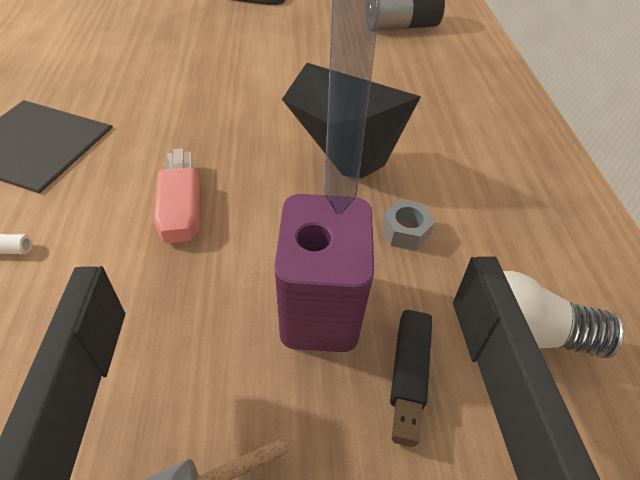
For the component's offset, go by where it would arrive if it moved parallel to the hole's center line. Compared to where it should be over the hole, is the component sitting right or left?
right

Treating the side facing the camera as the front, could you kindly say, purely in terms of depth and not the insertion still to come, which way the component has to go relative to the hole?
Toward the back
